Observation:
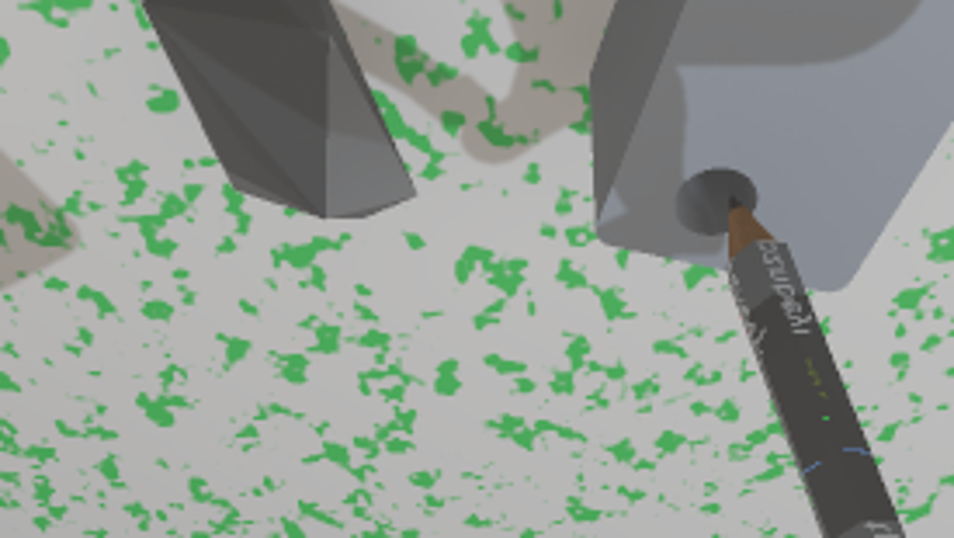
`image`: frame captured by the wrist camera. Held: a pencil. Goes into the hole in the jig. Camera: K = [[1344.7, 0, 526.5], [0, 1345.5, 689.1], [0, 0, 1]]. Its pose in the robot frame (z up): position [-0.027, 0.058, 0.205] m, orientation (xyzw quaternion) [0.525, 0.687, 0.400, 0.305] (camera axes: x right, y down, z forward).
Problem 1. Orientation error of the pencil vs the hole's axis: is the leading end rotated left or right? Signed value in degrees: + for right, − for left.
-10.7
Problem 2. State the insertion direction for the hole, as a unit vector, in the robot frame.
[0.00, 0.00, -1.00]
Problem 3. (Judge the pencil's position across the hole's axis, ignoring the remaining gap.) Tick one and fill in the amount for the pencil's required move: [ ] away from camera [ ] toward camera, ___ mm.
Away from camera, 2 mm
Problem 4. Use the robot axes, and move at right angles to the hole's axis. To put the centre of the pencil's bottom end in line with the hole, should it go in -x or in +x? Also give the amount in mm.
+x, 3 mm
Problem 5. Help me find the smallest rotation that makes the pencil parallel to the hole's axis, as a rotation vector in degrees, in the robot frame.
[11, 3, 0]
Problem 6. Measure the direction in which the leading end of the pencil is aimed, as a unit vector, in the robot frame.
[0.05, -0.18, -0.98]
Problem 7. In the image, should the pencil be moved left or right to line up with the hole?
Left
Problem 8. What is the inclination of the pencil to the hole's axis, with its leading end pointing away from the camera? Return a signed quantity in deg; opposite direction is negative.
-2.4
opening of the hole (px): [715, 202]
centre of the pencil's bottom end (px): [731, 198]
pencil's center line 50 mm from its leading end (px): [829, 450]
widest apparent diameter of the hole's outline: 85 px
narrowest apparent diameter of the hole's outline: 65 px
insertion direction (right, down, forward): [0.00, -0.87, 0.49]
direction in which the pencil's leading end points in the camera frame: [-0.19, -0.85, 0.48]
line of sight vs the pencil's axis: 44.6°
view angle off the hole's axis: 41.1°
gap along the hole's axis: 2 mm
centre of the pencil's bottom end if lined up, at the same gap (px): [716, 210]
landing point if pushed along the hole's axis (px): [730, 190]
